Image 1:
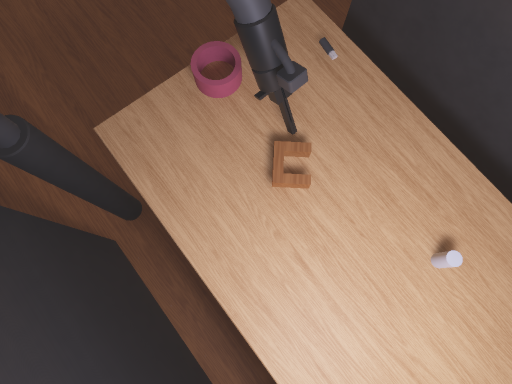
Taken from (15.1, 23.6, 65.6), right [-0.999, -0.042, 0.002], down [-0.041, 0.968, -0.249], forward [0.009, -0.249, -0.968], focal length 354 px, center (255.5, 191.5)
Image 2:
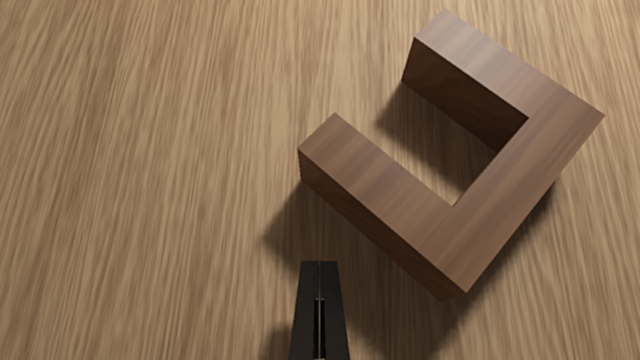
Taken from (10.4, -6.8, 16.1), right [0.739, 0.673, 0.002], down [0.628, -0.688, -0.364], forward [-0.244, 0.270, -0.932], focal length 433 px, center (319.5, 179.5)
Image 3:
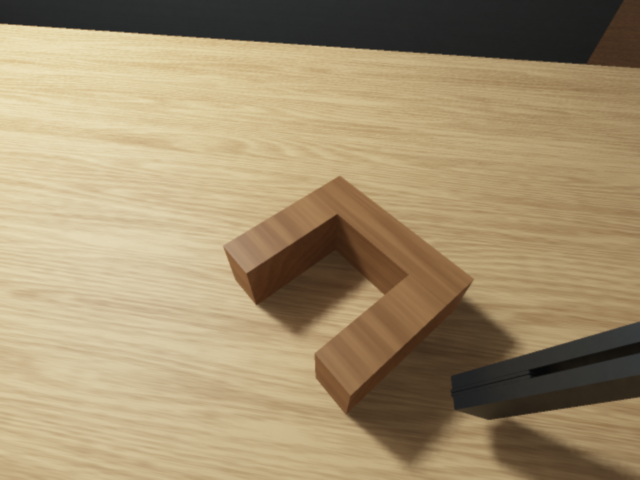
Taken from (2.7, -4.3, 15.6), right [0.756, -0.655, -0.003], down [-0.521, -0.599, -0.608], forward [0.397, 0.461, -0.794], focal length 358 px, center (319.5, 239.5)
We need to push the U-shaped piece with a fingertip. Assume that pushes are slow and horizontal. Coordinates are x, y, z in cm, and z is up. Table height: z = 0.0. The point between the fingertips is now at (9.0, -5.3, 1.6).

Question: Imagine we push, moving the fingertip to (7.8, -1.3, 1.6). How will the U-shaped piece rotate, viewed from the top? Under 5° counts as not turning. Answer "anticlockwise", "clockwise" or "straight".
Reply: clockwise

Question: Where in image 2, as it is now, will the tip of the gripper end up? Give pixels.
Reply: (368, 178)

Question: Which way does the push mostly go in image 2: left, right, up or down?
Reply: up

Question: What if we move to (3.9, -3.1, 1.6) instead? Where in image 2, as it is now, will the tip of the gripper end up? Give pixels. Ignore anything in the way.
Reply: (256, 145)
